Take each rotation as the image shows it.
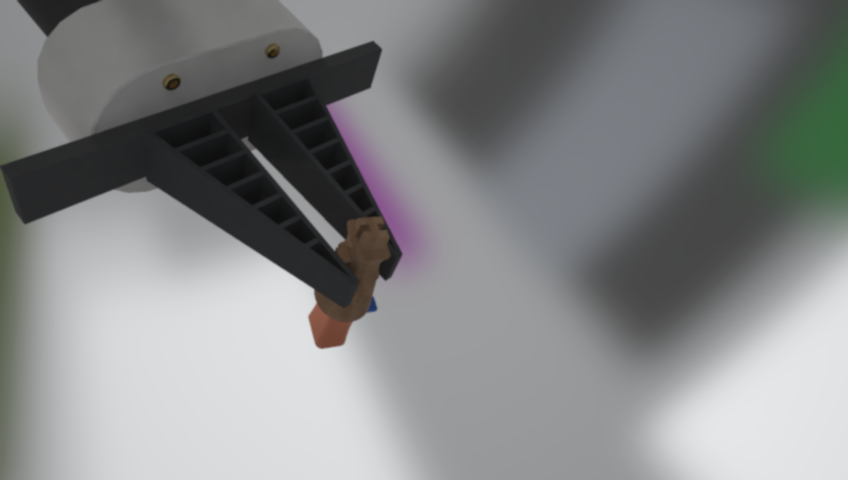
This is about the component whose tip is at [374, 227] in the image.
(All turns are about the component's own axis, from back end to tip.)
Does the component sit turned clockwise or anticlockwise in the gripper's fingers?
clockwise

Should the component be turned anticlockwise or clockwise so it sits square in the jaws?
anticlockwise
